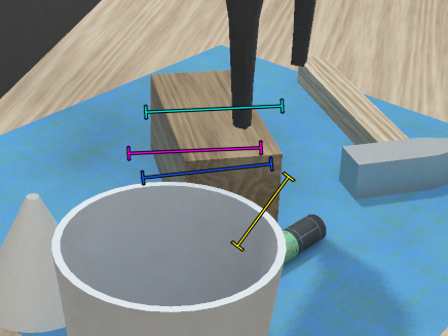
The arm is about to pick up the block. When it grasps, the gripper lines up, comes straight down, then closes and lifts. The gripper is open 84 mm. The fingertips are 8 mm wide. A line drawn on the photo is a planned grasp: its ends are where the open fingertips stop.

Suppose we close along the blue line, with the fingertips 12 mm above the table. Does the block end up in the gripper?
Yes
